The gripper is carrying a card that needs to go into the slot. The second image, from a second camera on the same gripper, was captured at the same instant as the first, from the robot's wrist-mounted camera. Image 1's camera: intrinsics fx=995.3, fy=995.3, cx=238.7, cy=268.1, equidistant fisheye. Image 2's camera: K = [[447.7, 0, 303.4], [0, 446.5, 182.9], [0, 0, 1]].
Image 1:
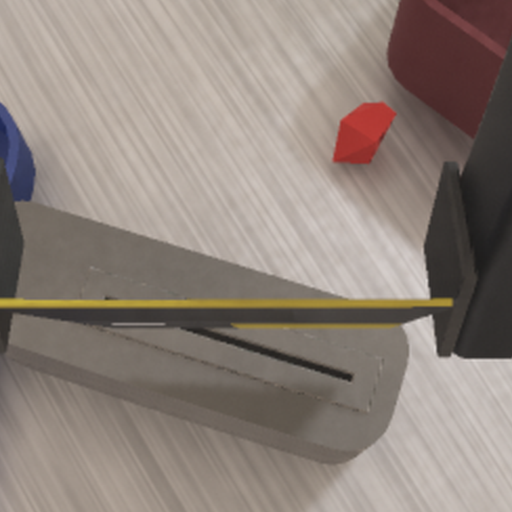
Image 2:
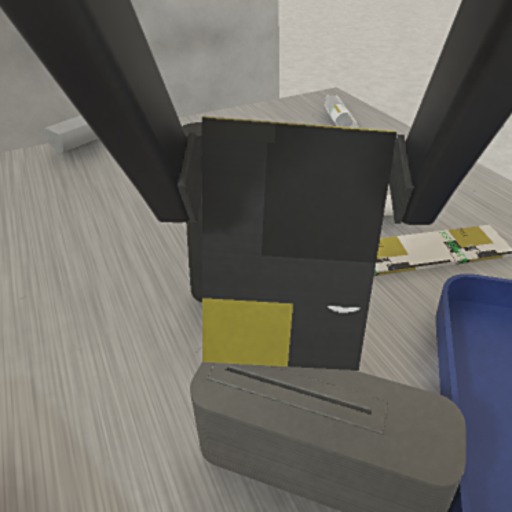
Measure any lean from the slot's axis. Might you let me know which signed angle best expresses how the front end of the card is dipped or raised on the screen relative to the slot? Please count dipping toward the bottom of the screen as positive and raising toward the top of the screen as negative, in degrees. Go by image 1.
-11°
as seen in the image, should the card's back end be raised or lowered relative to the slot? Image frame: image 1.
it should be raised.
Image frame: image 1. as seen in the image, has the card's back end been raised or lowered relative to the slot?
it's been lowered.
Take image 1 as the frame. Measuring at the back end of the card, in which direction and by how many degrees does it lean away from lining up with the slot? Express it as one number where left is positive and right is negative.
+3°
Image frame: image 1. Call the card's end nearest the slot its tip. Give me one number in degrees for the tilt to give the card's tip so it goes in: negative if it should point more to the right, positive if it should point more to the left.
+3°
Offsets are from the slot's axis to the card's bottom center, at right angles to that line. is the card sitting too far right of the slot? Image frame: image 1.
yes
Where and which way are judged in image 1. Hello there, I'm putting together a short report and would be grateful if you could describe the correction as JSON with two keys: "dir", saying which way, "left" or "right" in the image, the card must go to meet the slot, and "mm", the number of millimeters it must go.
{"dir": "left", "mm": 5}
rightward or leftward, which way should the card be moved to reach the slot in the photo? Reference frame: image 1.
leftward
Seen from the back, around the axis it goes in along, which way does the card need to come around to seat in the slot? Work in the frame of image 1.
Clockwise
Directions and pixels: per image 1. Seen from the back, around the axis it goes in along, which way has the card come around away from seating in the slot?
Counterclockwise
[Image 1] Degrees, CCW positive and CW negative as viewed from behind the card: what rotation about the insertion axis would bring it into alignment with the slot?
-17°
